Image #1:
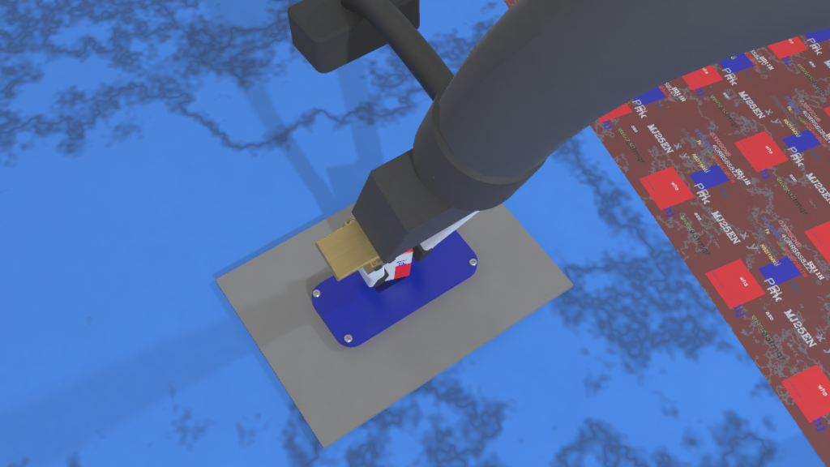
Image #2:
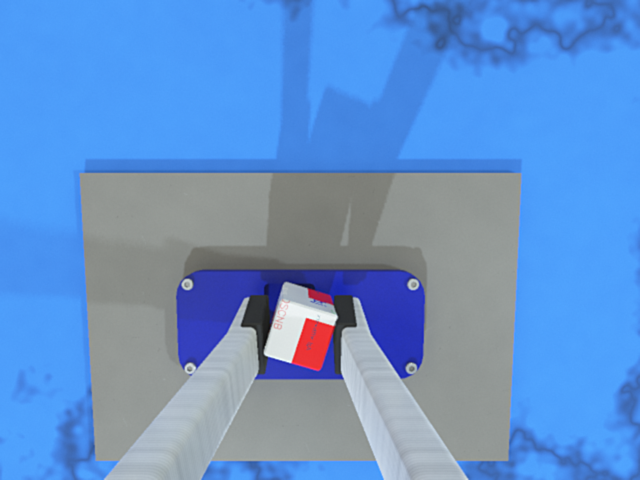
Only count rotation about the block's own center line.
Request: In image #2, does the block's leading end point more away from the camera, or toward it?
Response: away
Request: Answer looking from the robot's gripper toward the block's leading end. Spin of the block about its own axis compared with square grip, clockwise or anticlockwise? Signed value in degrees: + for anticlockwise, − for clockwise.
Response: -18
